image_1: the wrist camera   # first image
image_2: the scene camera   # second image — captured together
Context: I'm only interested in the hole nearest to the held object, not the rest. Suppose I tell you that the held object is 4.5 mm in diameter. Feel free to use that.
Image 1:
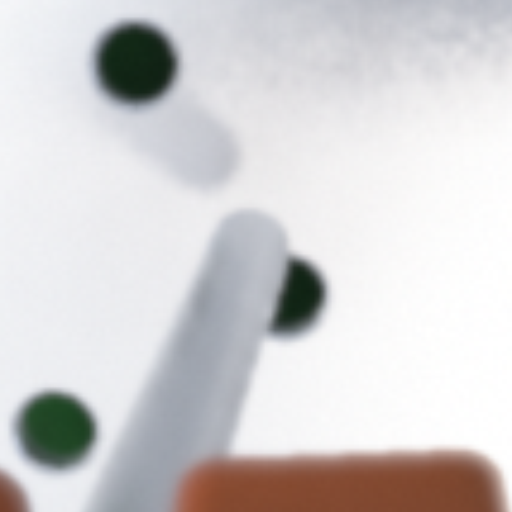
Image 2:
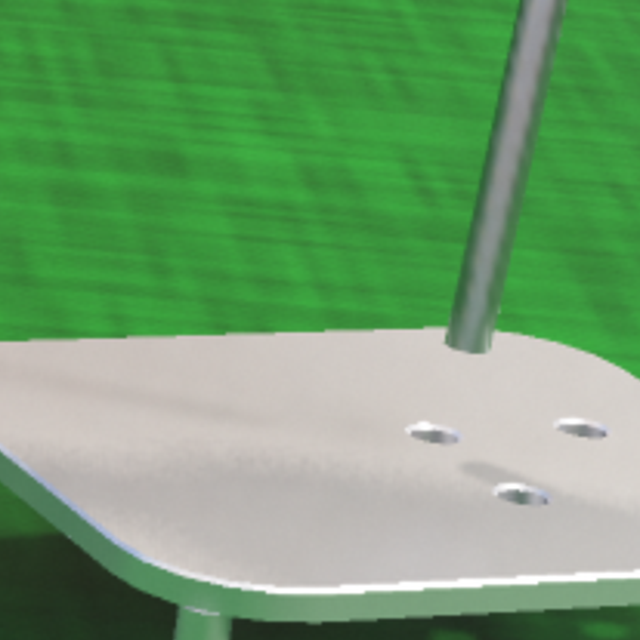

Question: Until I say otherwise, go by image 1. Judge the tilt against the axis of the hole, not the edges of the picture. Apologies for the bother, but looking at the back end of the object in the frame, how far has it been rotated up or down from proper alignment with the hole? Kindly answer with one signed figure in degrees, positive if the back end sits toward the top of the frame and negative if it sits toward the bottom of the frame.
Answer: -4°
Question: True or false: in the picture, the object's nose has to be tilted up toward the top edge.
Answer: False
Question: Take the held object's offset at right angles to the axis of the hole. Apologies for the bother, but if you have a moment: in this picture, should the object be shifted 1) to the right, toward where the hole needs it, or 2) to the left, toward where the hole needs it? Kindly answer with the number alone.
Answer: 1
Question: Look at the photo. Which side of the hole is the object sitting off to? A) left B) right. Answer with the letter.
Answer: A
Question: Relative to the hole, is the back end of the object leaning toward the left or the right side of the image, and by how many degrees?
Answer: Toward the left side, 3 degrees
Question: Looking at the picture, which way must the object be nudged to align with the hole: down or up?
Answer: Down
